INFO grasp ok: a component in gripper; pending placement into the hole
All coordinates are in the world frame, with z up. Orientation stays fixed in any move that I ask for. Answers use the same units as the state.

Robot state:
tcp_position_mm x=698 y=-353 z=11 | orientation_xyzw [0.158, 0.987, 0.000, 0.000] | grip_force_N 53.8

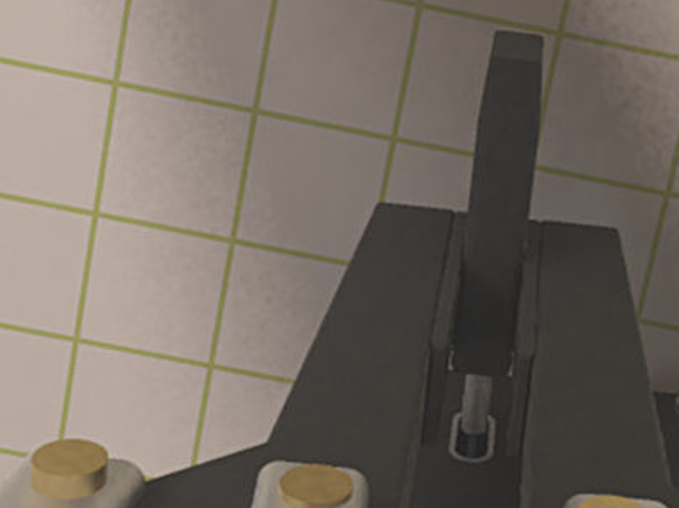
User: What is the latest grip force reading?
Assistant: 53.8 N

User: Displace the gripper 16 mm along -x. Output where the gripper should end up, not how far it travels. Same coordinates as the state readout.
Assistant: x=682 y=-353 z=11
